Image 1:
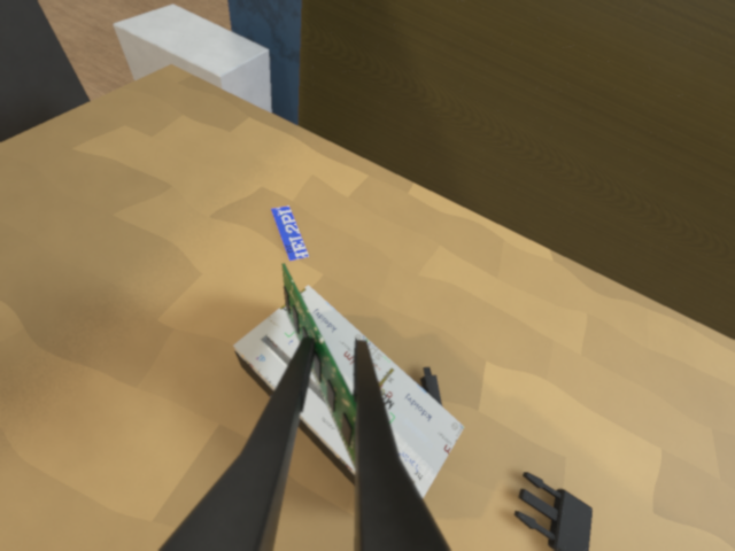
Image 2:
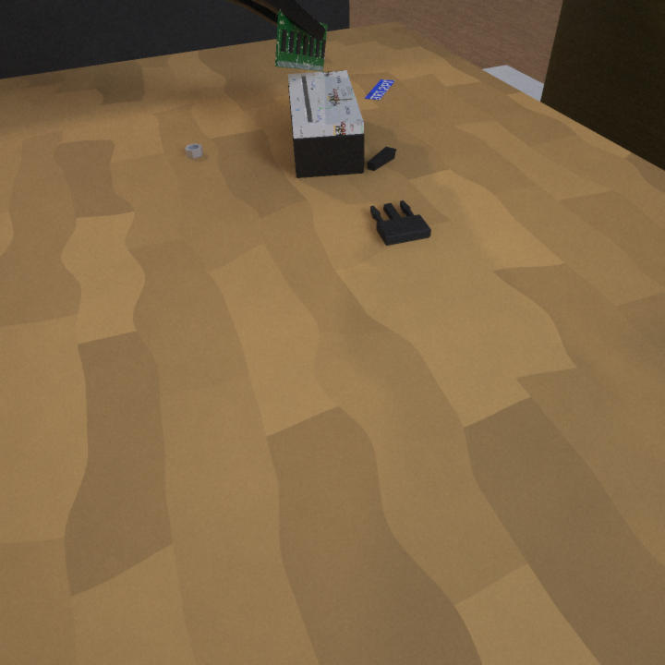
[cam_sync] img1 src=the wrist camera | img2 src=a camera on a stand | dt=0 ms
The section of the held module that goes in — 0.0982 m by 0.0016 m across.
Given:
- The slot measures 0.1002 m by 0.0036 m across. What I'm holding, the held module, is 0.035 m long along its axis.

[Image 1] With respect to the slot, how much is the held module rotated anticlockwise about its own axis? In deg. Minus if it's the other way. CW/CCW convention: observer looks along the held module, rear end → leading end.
-25

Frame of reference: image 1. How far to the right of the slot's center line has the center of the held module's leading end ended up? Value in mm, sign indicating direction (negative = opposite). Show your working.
Leading end at (321,390), slot at (333,406)
Gap along the axis ≈ 18.7 mm
Pushed straight in, it lands at (318,398)
Its miss has a component of 15.5 px to the left
Scale that way ≈ 2.05 px/mm
Offset = 15.5 / 2.05 = 7.6 mm
=> -7.6

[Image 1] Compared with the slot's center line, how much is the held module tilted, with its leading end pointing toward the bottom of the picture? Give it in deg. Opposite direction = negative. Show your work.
Leading end at (321,390)
30 mm back along its center line: (321,347)
If it were straight, that would be at (328,371)
The difference has a component of 25.0 px toward the top of the picture
At about 2.66 px/mm, that's 25.0 / 2.66 = 9.4 mm
Its rear end leans asin(9.4 / 30) = 18° that way, so its leading end points toward the bottom of the picture
=> +18

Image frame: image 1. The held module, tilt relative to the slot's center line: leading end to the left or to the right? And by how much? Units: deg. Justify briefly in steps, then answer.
Leading end at (321,390)
30 mm back along its center line: (321,347)
If it were straight, that would be at (328,371)
The difference has a component of 8.7 px to the left
At about 2.7 px/mm, that's 8.7 / 2.7 = 3.2 mm
Its rear end leans asin(3.2 / 30) = 6° that way, so its leading end points to the right
=> right, 6°

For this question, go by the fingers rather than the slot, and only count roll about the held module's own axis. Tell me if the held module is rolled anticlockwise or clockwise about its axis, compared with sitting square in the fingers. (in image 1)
anticlockwise

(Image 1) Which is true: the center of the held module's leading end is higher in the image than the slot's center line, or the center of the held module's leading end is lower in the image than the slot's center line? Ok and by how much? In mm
higher, 3.3 mm

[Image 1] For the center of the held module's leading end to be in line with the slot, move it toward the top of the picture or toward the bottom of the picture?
down

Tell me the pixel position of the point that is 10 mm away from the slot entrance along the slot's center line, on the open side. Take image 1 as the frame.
(335,402)

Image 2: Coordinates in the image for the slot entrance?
(306,97)

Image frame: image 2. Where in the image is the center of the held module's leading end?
(301,69)

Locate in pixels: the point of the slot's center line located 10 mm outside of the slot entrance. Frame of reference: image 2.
(305,84)

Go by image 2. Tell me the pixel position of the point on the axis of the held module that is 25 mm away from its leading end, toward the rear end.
(304,33)

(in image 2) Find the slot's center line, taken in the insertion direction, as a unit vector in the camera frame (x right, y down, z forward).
[0.04, 0.73, 0.69]

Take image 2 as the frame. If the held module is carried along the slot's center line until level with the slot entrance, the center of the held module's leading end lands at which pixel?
(303,93)
